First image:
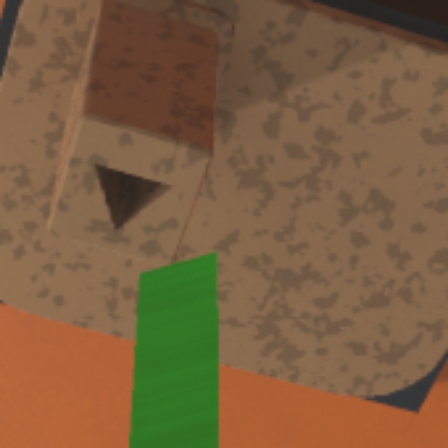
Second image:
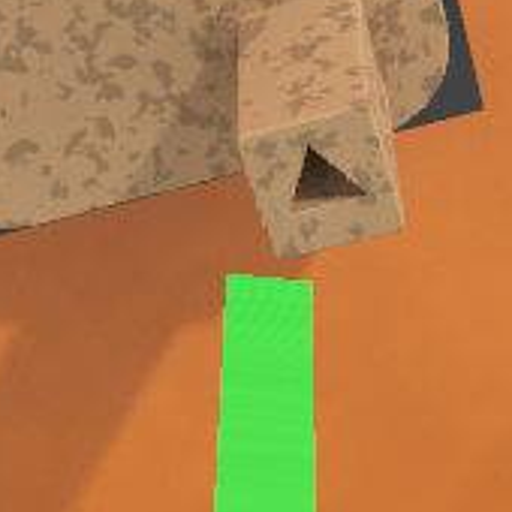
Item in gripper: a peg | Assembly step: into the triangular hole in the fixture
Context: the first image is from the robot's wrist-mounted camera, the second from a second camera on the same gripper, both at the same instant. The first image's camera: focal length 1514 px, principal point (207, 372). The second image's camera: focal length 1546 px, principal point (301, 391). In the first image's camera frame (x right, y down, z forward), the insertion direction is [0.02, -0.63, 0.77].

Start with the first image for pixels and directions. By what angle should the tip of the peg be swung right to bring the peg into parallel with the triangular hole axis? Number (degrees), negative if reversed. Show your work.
Tip at (186, 279)
20 mm back along its center line: (183, 405)
If it were straight, that would be at (178, 406)
The difference has a component of 5.1 px right
At about 10.85 px/mm, that's 5.1 / 10.85 = 0.5 mm
Its back end leans asin(0.5 / 20) = 1° that way, so its tip points left
Final answer: +1
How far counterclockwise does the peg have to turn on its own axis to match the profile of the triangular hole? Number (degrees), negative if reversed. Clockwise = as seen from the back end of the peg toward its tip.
-37
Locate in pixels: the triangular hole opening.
(128, 194)
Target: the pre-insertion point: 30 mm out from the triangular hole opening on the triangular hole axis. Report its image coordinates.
(107, 367)
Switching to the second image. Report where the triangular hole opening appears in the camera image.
(321, 185)
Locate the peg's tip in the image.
(266, 295)
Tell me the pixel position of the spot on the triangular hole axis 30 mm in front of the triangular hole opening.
(332, 361)
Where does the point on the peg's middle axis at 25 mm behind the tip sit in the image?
(263, 466)
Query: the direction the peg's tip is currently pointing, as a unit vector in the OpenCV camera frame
[-0.01, -0.65, 0.76]
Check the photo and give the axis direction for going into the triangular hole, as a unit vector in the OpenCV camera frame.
[-0.02, -0.64, 0.77]
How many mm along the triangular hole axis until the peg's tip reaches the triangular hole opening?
14.9 mm
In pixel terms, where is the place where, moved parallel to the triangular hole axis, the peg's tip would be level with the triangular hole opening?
(265, 213)
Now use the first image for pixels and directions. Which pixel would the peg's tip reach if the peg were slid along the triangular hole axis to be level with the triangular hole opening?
(190, 199)
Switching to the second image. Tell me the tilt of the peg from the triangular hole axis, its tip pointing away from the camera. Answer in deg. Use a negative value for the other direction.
-1
